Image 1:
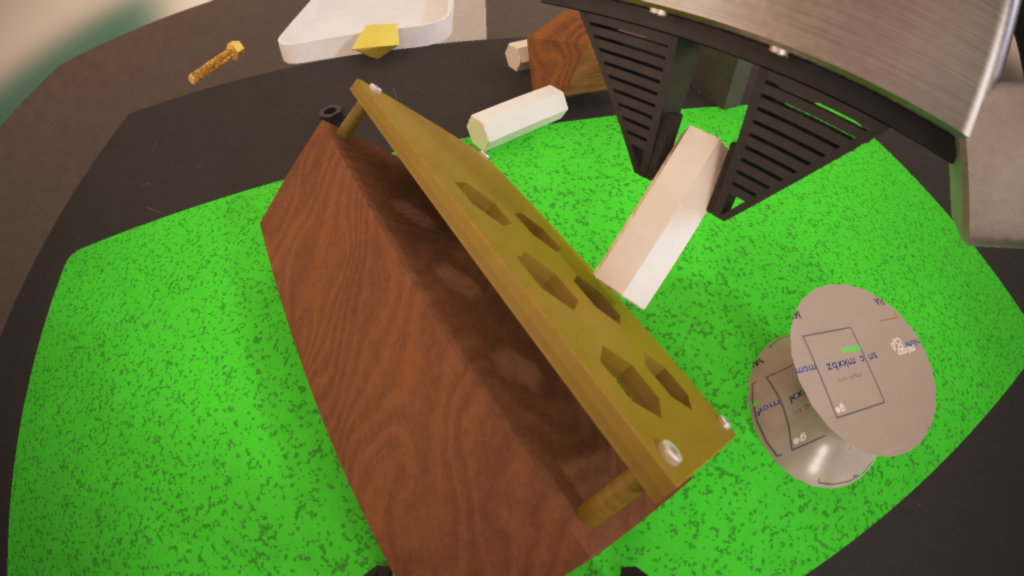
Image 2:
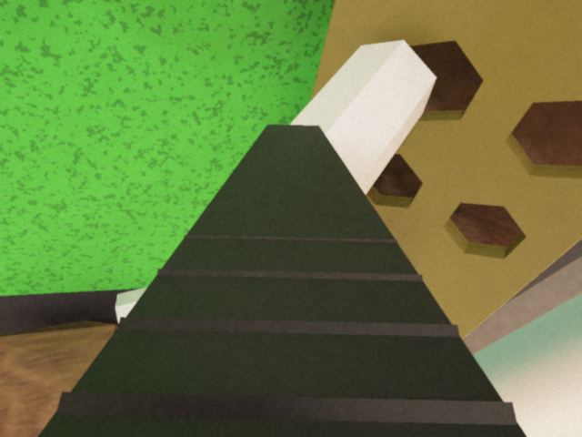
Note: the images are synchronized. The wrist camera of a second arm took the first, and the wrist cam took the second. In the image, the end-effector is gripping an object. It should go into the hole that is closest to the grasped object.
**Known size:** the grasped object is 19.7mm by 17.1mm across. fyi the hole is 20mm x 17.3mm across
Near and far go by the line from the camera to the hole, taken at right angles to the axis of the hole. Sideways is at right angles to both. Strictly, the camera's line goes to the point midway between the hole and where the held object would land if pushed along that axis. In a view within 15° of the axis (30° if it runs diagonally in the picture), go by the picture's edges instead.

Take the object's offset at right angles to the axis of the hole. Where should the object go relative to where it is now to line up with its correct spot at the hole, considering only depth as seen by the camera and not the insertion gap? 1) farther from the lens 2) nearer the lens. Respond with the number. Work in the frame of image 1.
2
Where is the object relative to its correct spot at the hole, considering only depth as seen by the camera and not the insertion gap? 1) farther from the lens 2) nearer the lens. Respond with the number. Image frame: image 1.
1
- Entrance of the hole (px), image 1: [598, 299]
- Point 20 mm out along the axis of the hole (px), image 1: [647, 246]
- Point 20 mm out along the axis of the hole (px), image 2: [401, 128]
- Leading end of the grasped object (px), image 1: [617, 292]
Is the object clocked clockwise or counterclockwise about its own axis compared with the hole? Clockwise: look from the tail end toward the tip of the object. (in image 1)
Counterclockwise
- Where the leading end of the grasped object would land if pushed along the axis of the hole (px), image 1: [607, 302]
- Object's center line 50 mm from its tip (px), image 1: [705, 151]
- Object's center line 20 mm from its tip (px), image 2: [346, 137]
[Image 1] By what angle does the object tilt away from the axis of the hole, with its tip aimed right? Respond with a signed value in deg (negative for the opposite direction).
10
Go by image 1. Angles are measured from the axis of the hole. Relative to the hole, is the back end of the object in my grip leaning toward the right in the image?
No
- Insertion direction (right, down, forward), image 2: [0.51, -0.61, 0.61]
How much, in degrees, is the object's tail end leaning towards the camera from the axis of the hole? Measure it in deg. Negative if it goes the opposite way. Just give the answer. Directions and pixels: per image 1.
-7
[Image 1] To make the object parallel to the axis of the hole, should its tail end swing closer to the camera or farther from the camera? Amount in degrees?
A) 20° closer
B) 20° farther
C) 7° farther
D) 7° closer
D
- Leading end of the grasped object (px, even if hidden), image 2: [393, 78]
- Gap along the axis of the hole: 4.0 mm
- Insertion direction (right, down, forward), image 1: [-0.64, 0.71, 0.29]
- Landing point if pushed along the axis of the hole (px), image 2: [400, 71]
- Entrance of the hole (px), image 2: [433, 84]
